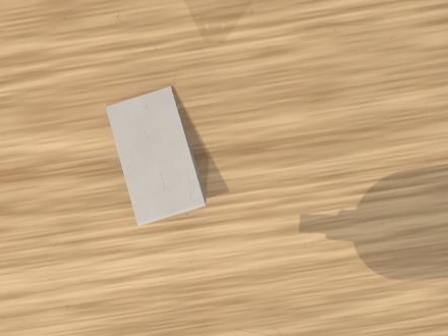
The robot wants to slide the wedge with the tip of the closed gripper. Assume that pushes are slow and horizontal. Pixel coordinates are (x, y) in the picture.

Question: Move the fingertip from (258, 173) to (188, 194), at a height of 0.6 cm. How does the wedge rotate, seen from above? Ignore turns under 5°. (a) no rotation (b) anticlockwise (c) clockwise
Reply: c
